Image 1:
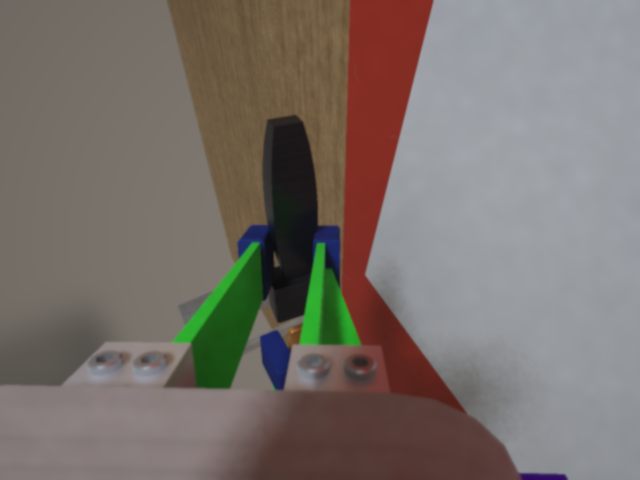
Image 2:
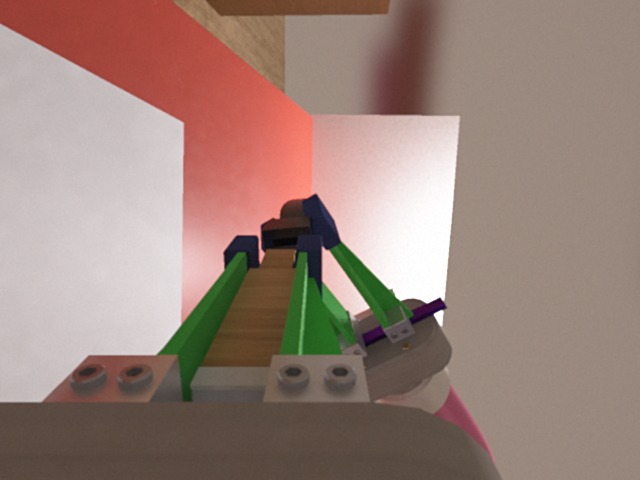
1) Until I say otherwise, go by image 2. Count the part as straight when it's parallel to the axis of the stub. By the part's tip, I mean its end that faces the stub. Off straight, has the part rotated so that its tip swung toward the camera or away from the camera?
Away from the camera
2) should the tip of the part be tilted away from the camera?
no
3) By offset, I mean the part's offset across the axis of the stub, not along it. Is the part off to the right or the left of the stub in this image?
The right
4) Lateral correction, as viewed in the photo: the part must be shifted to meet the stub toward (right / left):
Left
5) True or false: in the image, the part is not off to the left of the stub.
True
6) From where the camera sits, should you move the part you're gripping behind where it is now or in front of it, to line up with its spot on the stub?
Behind
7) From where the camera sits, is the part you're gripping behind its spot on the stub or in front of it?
In front
